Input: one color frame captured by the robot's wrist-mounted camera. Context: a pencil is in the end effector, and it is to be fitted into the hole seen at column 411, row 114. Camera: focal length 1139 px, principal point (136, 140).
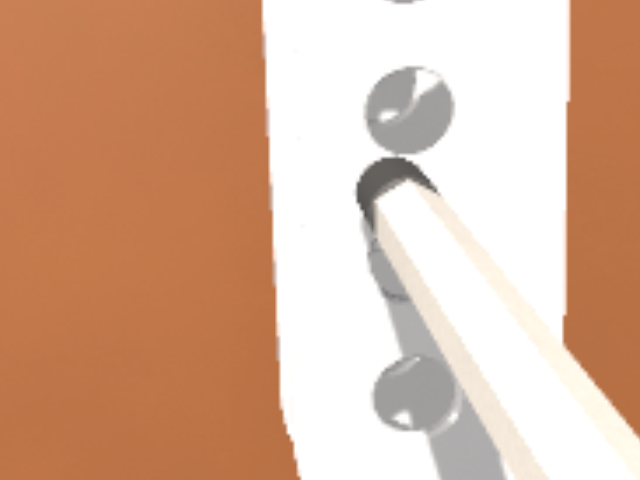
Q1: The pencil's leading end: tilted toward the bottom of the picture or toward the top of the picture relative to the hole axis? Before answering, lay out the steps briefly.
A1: Leading end at (390, 188)
50 mm back along its center line: (508, 361)
If it were straight, that would be at (512, 341)
The difference has a component of 20.4 px toward the bottom of the picture
At about 10.35 px/mm, that's 20.4 / 10.35 = 2.0 mm
Its rear end leans asin(2.0 / 50) = 2° that way, so its leading end points toward the top of the picture
So: Up
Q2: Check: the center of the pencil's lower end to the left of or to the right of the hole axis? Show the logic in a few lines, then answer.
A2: Leading end at (390, 188), hole at (411, 114)
Gap along the axis ≈ 6.7 mm
Pushed straight in, it lands at (379, 175)
Its miss has a component of 29.1 px left
Scale that way ≈ 7.27 px/mm
Offset = 29.1 / 7.27 = 4.0 mm
So: Left
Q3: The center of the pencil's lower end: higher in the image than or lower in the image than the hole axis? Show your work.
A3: Leading end at (390, 188), hole at (411, 114)
Gap along the axis ≈ 6.7 mm
Pushed straight in, it lands at (379, 175)
Its miss has a component of 60.7 px toward the bottom of the picture
Scale that way ≈ 7.09 px/mm
Offset = 60.7 / 7.09 = 8.6 mm
So: Lower
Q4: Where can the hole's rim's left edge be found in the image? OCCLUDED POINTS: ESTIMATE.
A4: (367, 114)
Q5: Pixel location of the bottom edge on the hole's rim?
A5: (409, 158)
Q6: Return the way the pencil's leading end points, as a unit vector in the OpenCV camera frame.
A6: [0.00, -0.27, 0.96]
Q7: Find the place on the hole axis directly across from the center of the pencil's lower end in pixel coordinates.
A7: (423, 125)
